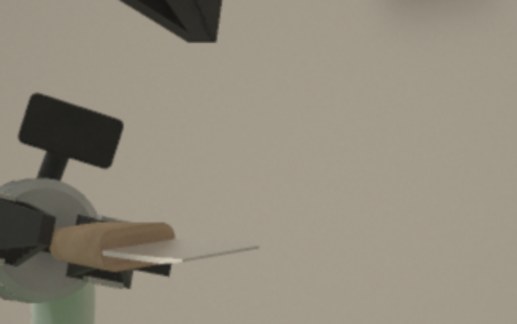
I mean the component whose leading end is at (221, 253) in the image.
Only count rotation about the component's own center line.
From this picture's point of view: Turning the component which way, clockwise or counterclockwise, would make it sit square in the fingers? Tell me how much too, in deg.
20° clockwise
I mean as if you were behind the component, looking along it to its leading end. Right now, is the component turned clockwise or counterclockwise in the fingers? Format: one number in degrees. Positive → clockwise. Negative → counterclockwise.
20
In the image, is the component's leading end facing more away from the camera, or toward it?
Toward
